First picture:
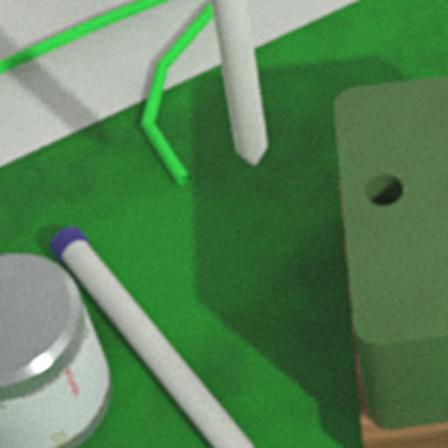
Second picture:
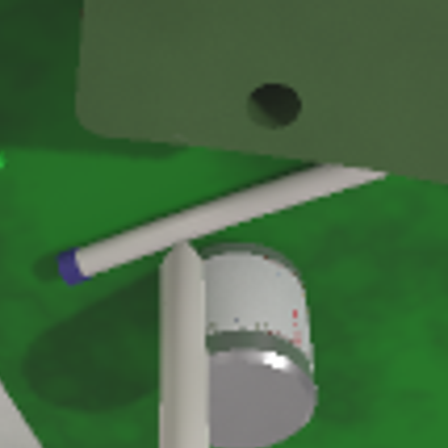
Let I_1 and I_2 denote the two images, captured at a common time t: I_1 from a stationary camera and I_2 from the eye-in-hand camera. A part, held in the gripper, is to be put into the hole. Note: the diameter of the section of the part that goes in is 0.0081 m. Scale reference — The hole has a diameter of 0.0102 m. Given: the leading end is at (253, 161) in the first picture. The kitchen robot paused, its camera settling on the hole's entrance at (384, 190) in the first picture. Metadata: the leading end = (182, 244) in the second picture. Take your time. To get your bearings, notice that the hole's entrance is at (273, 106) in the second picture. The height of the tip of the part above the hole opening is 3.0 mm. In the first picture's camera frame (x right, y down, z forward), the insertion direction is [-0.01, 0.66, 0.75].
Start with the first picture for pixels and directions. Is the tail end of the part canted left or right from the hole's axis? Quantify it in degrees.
right, 2 deg
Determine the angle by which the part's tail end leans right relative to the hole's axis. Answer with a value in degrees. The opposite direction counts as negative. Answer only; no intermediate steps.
2
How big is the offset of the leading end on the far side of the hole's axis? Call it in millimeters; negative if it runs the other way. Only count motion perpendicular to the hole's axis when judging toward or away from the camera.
14.4
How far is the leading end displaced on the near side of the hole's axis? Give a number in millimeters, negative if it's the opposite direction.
-14.4
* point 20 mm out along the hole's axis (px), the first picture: (379, 144)
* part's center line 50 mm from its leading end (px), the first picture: (234, 39)
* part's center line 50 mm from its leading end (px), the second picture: (184, 425)
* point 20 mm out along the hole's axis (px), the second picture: (281, 167)
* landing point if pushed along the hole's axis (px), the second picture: (182, 234)
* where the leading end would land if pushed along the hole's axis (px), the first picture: (255, 168)
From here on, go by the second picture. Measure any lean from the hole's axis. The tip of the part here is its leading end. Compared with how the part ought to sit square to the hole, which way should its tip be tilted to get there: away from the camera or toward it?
Toward it
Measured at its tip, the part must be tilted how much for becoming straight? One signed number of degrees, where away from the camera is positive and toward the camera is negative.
-2°
